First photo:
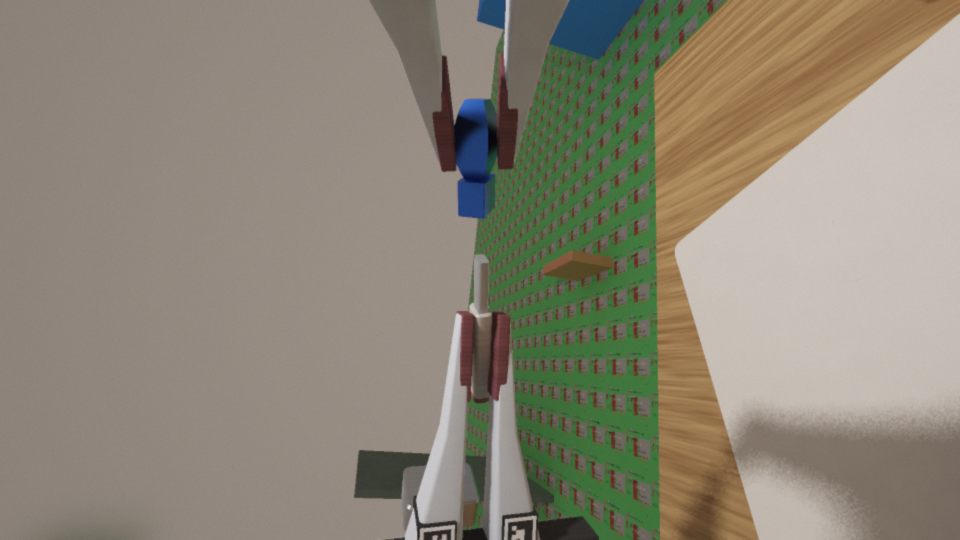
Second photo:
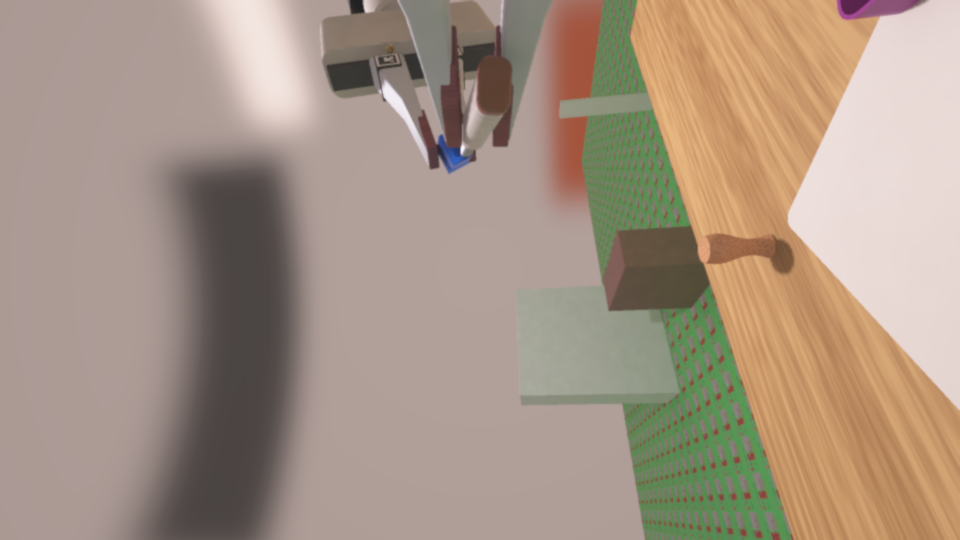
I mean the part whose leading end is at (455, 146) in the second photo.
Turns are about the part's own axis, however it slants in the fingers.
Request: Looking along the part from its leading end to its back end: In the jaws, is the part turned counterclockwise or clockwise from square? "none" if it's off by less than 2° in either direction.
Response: Counterclockwise
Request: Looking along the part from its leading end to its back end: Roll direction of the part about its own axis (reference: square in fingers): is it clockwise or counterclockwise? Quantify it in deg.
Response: Counterclockwise, 17°
